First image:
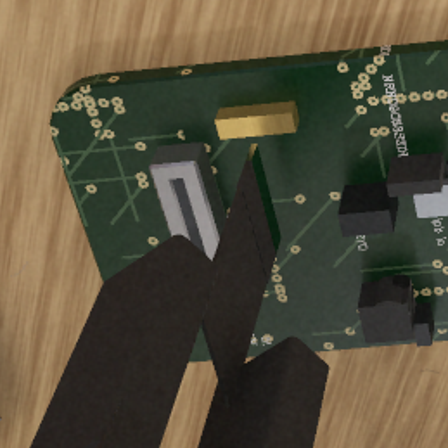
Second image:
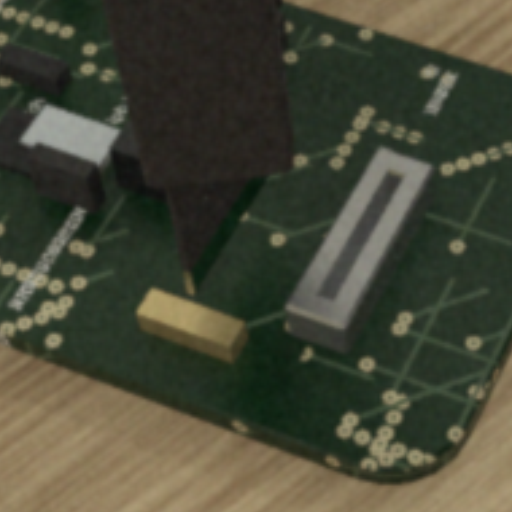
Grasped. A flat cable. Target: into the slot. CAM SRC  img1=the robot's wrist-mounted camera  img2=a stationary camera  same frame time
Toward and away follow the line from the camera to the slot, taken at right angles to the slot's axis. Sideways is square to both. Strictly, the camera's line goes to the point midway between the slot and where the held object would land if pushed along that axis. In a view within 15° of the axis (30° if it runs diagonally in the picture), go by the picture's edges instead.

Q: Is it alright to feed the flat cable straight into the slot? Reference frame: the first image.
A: No. Move the flat cable 8.3 mm to the left and 10.9 mm further from the camera. Then push it straight in.
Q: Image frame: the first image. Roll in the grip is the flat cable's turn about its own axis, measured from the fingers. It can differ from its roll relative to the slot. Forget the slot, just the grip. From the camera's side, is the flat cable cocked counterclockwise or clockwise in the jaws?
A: clockwise
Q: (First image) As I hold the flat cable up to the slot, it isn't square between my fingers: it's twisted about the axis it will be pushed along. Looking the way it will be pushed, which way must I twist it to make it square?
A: Counterclockwise
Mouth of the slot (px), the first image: (190, 228)
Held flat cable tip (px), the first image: (266, 191)
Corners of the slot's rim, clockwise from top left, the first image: (171, 180), (181, 179), (210, 273), (199, 274)
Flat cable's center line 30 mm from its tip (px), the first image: (219, 341)
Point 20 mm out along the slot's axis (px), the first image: (154, 324)
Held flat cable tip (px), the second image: (229, 233)
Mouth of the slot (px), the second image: (361, 233)
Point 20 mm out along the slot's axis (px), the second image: (348, 113)
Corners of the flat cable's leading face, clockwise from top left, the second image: (262, 174), (269, 176), (194, 295), (187, 292)
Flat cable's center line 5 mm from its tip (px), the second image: (223, 204)
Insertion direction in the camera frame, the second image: [0.00, 0.67, 0.75]
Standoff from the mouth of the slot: 0.8 mm
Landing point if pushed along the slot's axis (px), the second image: (230, 237)
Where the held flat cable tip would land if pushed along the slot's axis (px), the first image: (267, 188)
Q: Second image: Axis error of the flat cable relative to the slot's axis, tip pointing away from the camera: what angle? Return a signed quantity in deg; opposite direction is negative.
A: 0
